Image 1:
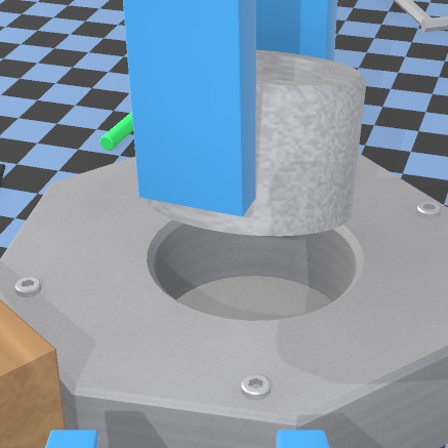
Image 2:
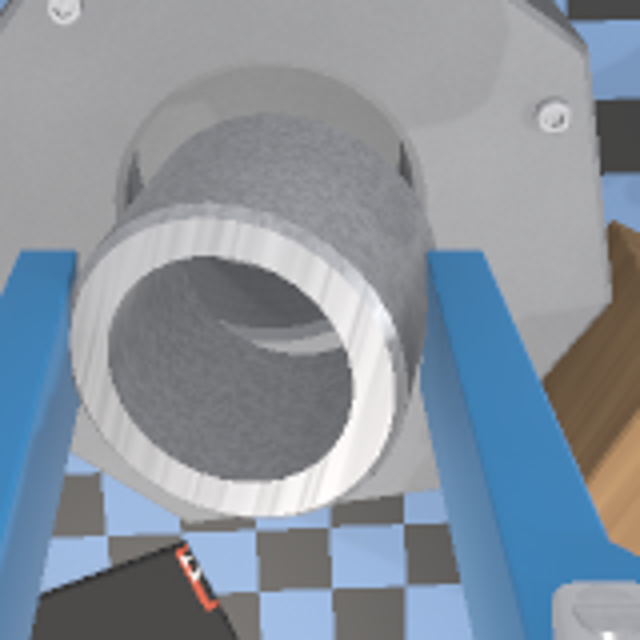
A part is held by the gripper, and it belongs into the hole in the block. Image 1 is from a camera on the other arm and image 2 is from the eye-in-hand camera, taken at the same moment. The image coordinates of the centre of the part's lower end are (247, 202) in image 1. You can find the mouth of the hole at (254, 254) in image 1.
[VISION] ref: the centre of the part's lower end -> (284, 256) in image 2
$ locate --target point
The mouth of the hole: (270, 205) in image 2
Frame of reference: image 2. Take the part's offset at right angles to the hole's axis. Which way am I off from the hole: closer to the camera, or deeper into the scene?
Deeper into the scene.
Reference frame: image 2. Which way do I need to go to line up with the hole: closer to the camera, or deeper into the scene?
Closer to the camera.
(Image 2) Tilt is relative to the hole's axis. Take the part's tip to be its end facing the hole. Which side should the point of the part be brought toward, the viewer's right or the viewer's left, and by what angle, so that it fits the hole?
The viewer's left, 15°
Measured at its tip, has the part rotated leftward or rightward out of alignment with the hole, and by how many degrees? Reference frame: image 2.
Rightward, 15°
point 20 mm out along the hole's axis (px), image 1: (255, 159)
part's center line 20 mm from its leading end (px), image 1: (257, 91)
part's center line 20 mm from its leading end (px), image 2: (239, 347)
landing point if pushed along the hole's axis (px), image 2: (282, 211)
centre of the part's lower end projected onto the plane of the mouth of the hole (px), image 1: (247, 258)
